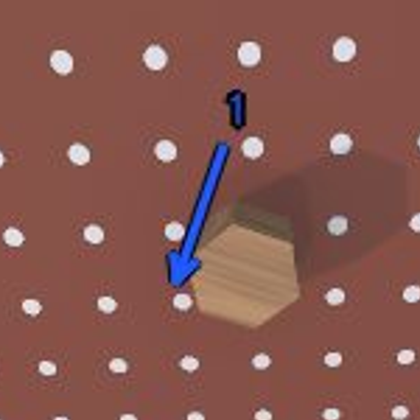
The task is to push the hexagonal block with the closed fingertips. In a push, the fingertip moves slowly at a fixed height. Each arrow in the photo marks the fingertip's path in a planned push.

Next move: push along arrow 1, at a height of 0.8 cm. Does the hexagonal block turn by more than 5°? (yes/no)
yes
